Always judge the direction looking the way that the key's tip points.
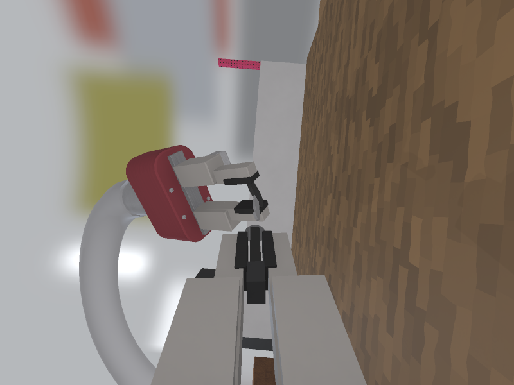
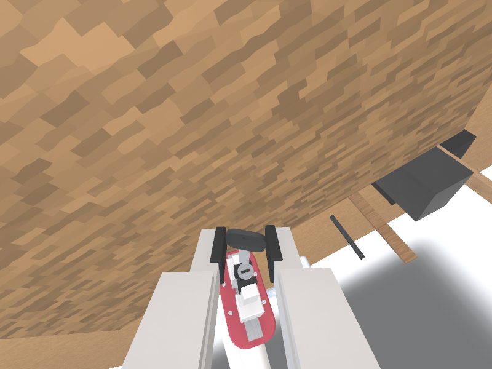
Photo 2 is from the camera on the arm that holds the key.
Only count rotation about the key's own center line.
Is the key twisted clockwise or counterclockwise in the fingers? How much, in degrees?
12° clockwise
